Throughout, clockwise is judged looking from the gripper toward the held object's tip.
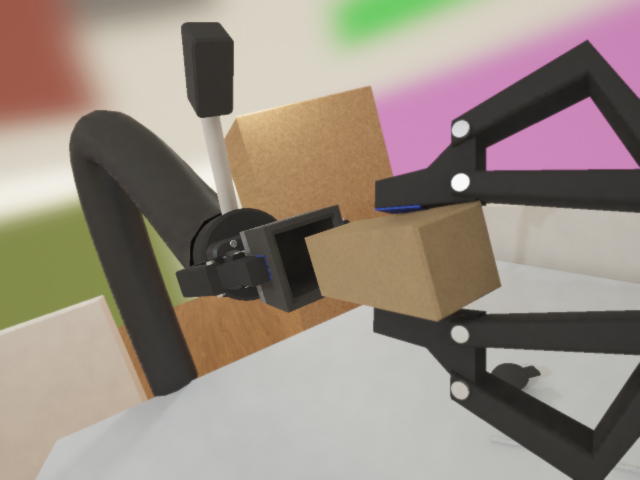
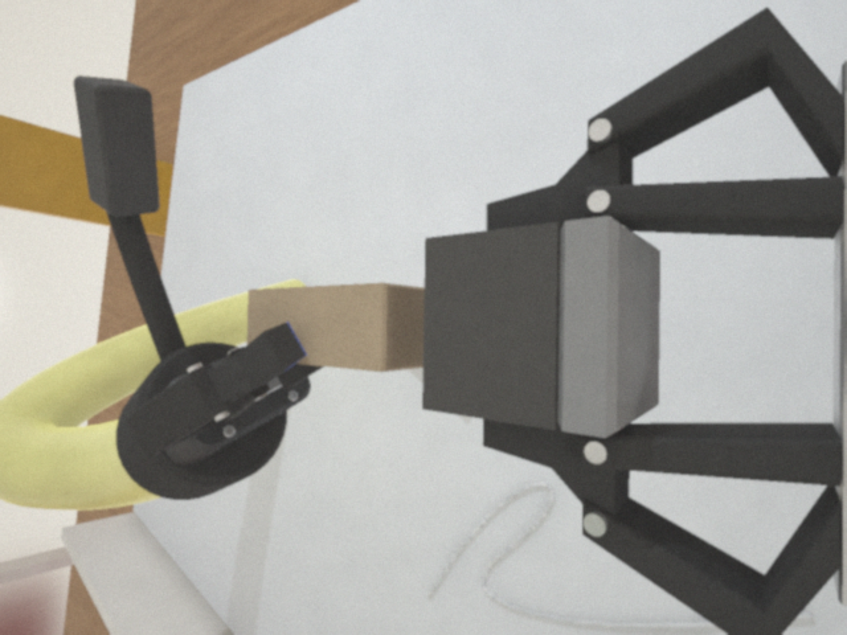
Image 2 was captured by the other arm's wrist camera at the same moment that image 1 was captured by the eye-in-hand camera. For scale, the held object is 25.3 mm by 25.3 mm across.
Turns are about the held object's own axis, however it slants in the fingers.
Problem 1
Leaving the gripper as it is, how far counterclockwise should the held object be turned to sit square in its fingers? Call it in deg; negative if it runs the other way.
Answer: -19
